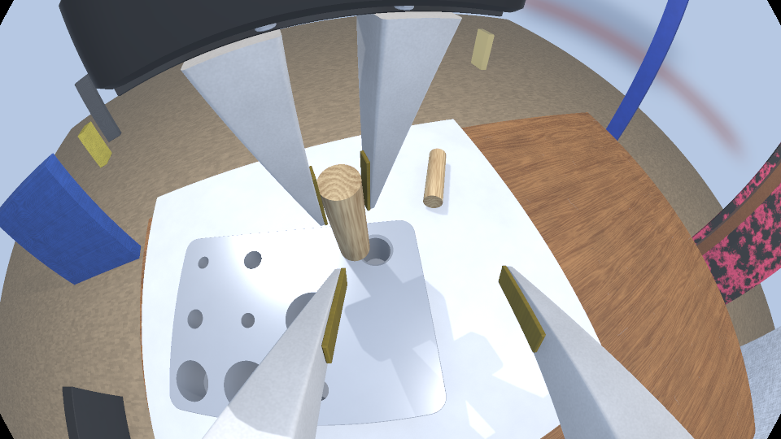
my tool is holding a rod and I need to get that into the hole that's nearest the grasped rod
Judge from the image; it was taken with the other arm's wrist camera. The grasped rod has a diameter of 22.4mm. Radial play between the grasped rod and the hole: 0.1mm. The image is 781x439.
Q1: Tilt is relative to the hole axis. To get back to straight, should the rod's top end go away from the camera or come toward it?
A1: Away
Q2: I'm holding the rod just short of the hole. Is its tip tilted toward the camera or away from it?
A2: Away from the camera.
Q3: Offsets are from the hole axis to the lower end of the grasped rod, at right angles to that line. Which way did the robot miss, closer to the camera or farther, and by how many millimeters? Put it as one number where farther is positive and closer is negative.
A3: +3 mm
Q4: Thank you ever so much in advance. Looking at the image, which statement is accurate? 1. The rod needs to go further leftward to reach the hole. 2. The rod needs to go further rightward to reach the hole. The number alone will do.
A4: 2
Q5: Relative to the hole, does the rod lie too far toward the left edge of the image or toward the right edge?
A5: It lies too far toward the left edge.
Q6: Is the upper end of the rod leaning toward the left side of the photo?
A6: Yes
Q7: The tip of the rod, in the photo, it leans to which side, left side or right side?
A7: right
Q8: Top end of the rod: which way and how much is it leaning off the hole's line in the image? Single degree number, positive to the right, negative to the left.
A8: -2°
